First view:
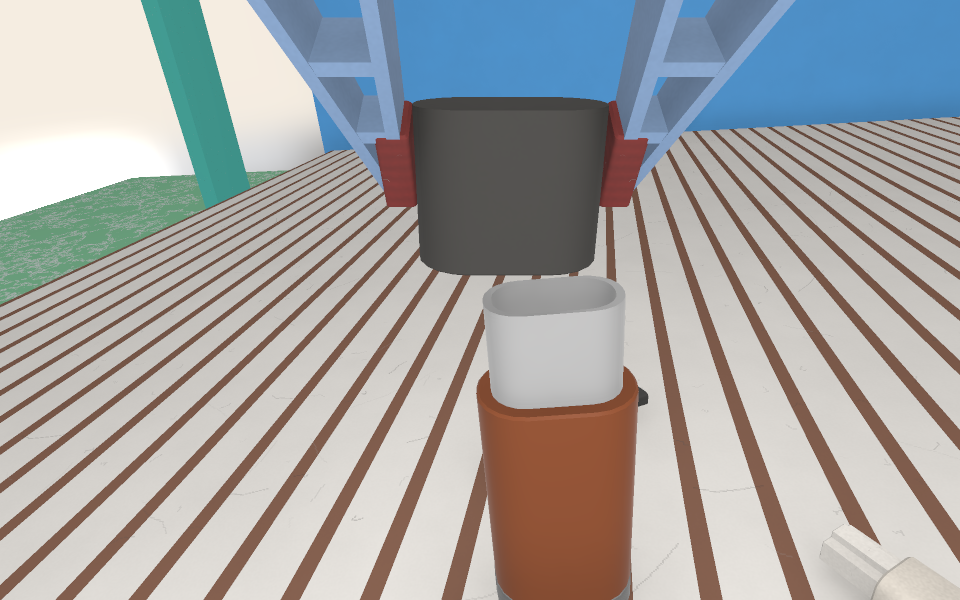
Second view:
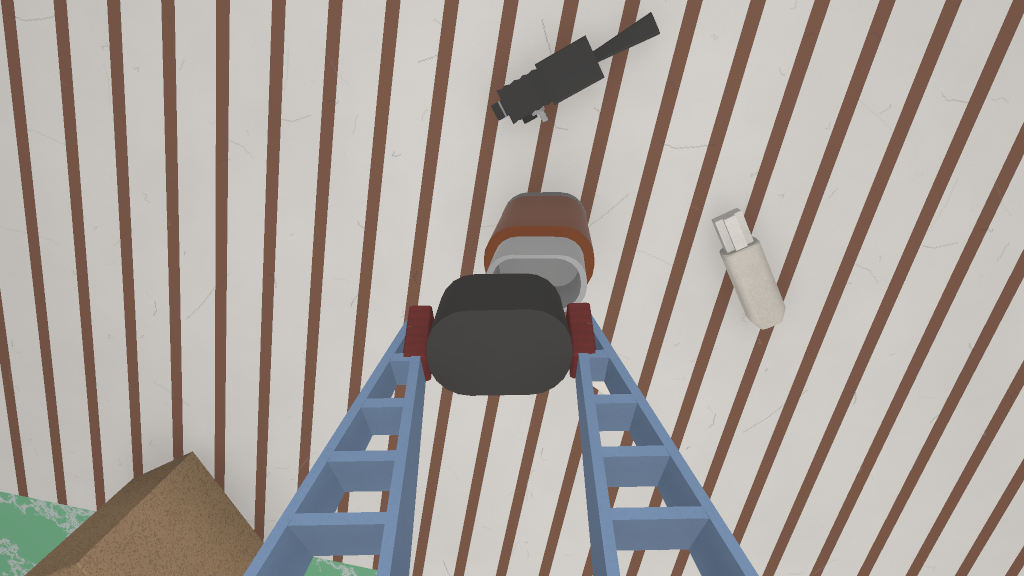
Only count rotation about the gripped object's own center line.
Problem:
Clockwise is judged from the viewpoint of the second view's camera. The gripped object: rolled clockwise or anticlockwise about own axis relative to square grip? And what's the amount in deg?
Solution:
0 degrees

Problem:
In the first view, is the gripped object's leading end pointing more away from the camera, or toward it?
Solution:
Away
